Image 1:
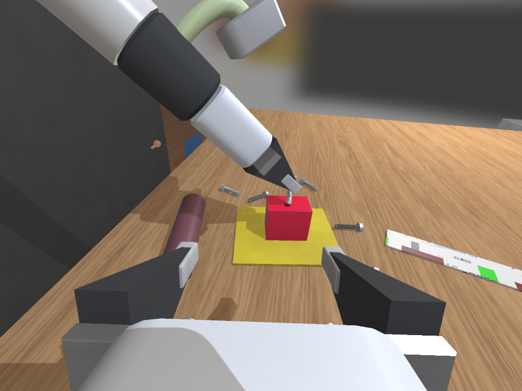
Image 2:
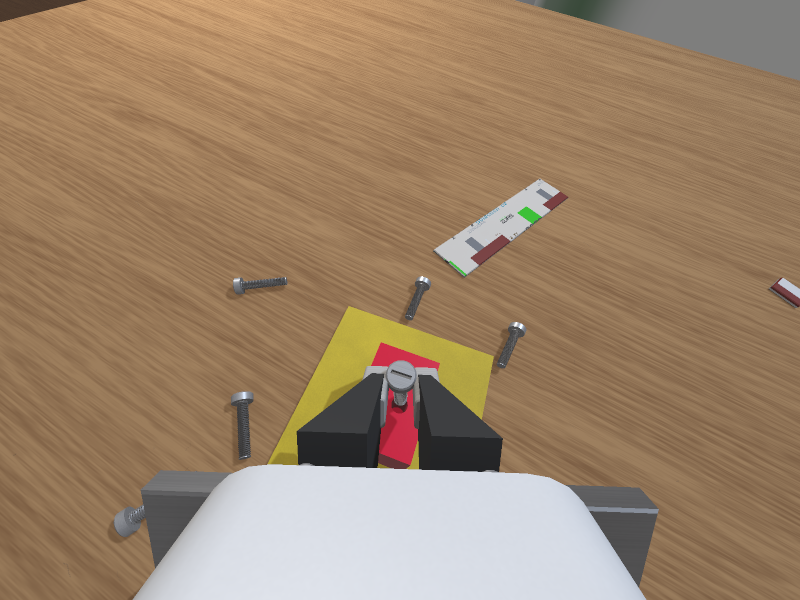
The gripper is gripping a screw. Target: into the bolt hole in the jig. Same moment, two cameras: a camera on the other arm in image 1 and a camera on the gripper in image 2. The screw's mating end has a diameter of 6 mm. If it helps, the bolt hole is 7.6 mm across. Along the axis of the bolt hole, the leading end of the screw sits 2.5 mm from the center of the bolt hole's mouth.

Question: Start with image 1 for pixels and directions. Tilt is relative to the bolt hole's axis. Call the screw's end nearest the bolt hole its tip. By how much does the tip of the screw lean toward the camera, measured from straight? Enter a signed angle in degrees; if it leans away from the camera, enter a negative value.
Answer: 4°

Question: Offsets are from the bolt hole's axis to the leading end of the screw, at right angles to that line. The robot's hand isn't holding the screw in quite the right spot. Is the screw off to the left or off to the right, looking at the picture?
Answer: It's off to the right.

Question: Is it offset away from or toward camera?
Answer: Away

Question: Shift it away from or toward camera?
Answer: Toward
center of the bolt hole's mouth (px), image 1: [287, 204]
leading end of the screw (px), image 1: [288, 202]
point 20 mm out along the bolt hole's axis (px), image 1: [289, 189]
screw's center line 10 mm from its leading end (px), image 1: [289, 194]
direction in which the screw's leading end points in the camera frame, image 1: [-0.02, 0.89, 0.46]
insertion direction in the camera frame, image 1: [-0.05, 0.85, 0.52]
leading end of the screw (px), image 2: [400, 399]
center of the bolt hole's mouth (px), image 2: [399, 404]
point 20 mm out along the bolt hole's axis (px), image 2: [403, 392]
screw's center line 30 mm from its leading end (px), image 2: [401, 377]
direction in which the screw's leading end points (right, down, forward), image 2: [-0.01, 0.54, 0.84]
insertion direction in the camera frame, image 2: [-0.09, 0.53, 0.84]
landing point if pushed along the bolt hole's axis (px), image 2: [399, 400]
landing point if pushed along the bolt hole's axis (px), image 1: [288, 204]
